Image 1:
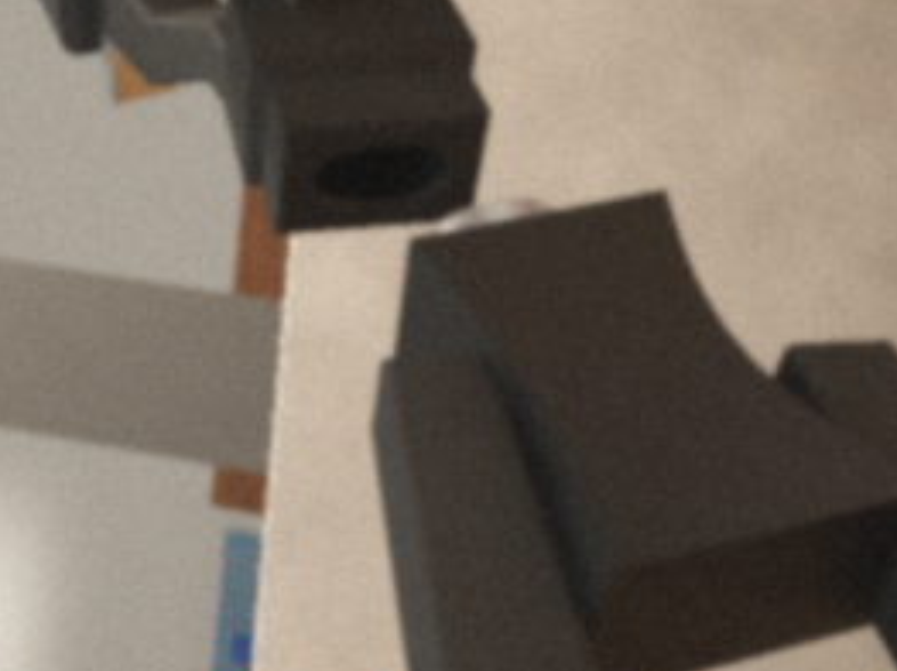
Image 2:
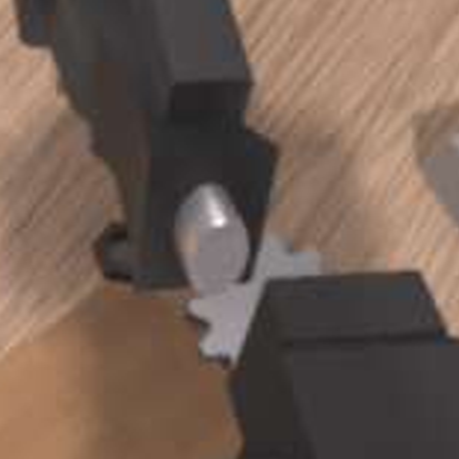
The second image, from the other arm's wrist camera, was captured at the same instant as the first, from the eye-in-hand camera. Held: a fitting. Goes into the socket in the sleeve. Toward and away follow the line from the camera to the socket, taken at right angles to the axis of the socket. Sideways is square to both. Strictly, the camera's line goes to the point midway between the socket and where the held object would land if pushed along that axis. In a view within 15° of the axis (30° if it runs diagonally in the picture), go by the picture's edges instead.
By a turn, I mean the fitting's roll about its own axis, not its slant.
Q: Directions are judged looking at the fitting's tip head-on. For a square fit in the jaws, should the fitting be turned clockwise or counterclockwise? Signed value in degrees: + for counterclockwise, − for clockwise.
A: 0
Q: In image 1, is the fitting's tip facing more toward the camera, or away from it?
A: Away
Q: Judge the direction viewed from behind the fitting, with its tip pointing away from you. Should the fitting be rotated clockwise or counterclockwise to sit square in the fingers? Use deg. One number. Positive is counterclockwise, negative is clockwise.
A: 0
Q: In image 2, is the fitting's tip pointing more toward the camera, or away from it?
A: Toward
